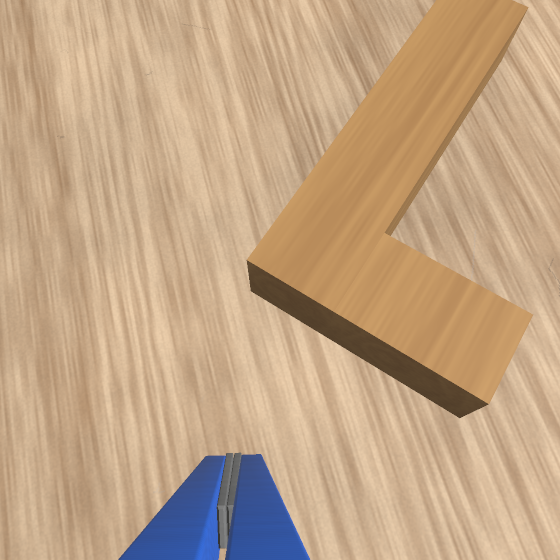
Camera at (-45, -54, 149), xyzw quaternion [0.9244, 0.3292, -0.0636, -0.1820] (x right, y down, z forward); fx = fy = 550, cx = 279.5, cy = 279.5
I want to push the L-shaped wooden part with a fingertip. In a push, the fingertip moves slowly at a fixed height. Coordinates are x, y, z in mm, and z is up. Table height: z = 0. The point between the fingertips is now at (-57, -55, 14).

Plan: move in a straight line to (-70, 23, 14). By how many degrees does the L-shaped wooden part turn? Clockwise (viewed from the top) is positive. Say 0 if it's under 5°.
0
